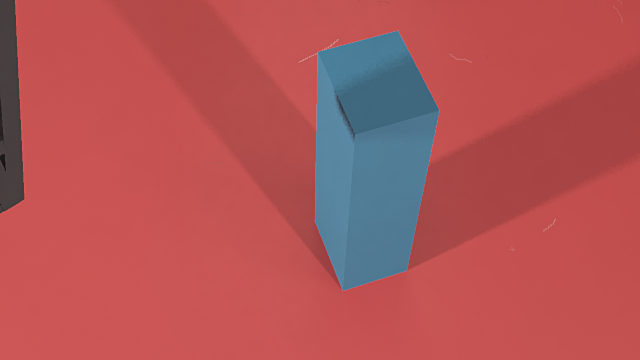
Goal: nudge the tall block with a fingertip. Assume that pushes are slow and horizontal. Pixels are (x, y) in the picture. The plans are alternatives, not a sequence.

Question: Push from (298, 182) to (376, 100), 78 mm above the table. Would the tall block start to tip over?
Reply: Yes

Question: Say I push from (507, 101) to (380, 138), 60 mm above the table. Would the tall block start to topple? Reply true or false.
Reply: true
